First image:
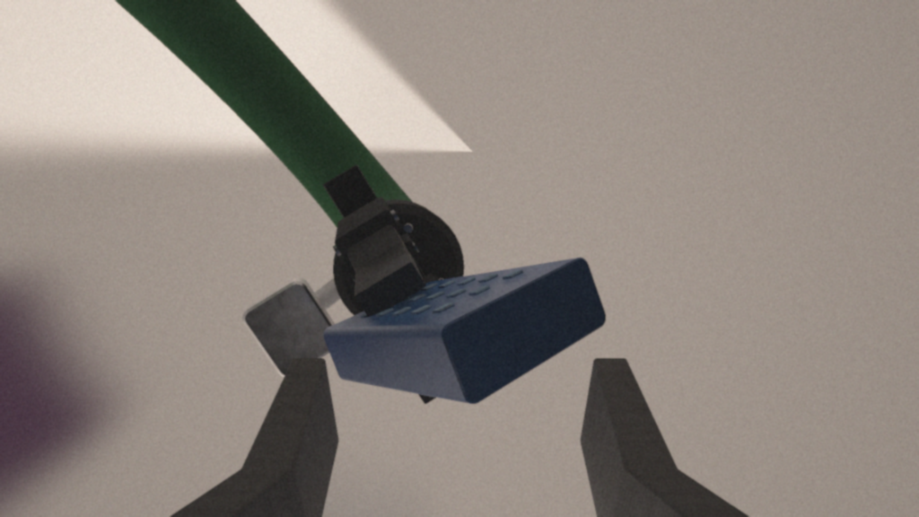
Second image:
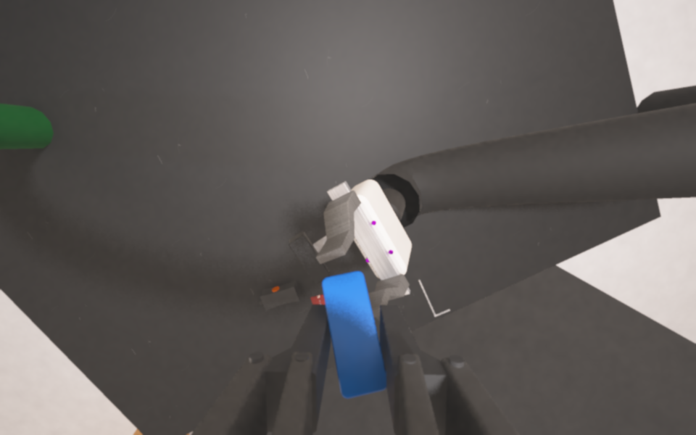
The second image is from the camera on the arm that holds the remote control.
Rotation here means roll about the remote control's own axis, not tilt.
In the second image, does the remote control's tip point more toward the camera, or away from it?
away
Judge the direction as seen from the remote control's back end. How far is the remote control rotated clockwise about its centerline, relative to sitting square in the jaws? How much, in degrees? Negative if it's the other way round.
-12.4
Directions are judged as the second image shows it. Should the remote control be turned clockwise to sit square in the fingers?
yes
